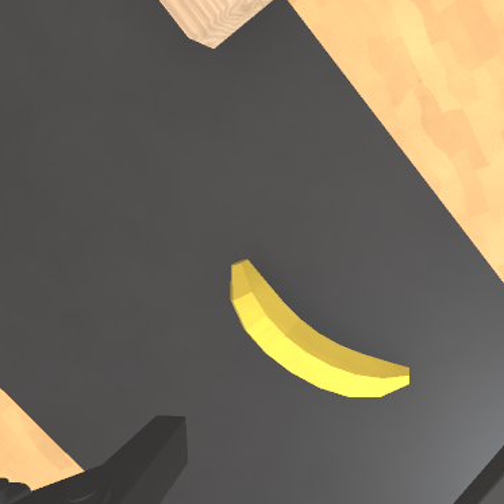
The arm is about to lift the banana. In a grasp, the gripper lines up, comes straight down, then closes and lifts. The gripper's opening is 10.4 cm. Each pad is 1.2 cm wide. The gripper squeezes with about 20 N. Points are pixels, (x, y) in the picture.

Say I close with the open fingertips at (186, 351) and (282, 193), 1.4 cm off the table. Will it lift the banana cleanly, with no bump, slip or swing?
No
